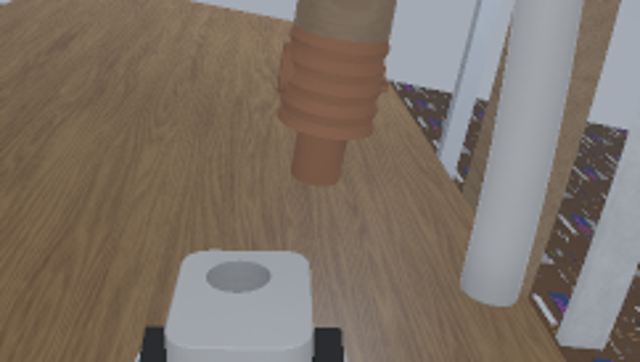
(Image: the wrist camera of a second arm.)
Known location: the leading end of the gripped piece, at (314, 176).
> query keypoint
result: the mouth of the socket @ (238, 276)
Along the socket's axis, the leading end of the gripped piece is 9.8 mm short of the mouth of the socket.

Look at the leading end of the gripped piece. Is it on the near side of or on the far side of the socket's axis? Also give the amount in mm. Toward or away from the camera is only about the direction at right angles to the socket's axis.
25.4 mm to the far side

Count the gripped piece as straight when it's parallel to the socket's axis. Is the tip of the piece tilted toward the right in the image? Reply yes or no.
no

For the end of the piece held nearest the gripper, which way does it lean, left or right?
right

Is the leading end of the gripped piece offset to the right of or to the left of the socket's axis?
Right

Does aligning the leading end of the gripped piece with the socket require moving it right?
No

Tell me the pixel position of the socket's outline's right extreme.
(270, 276)

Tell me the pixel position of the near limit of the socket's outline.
(236, 292)

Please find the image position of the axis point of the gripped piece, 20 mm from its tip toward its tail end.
(331, 87)

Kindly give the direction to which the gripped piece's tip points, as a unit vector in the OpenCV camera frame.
[-0.16, 0.94, 0.29]

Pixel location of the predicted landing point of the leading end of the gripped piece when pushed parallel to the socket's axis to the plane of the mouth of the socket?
(314, 218)
